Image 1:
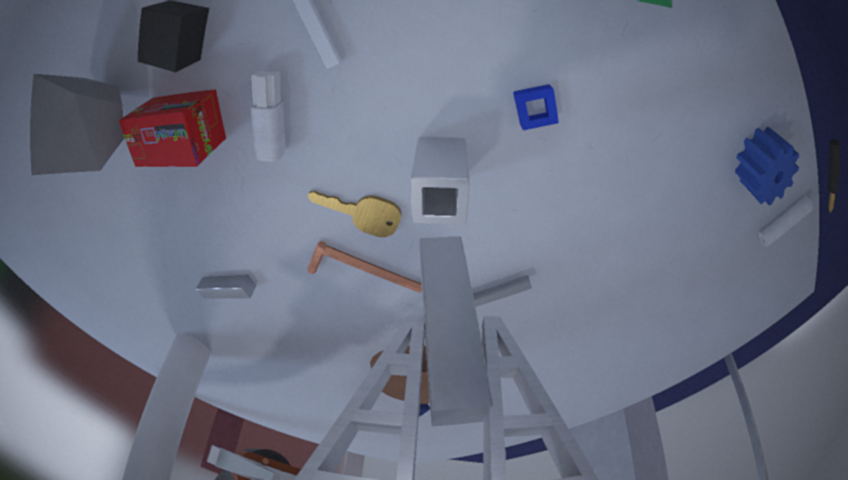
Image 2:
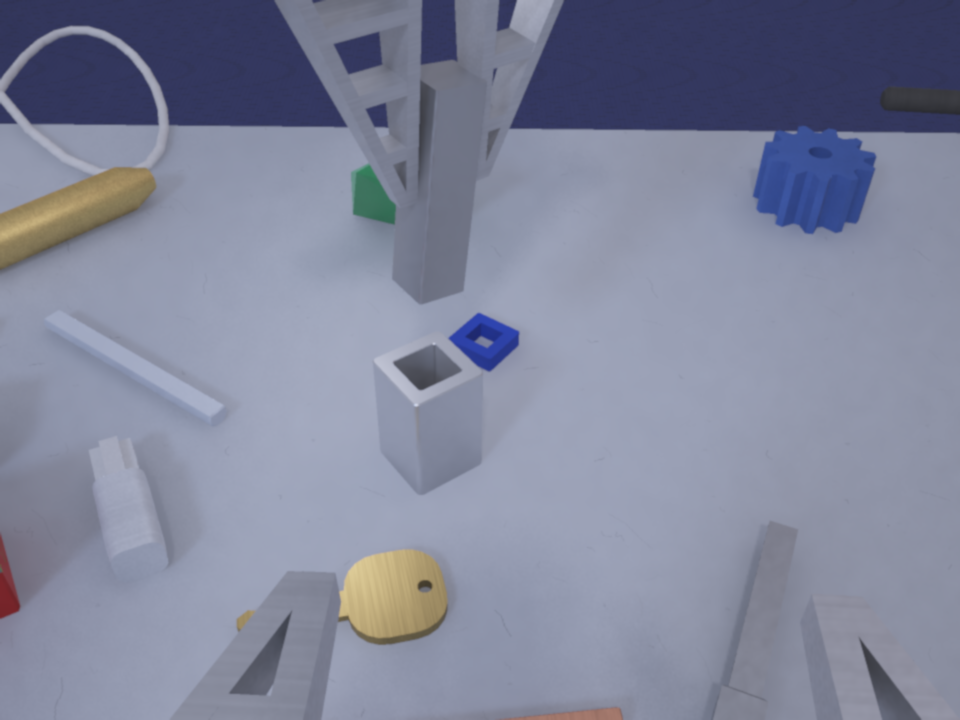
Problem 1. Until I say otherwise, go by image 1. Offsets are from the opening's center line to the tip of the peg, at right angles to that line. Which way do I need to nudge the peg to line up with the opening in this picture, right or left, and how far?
Left, 1 mm

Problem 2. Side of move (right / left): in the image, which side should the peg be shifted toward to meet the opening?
Left

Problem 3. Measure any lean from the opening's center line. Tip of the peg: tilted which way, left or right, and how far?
7° to the left

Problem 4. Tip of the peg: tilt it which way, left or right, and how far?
7° to the right
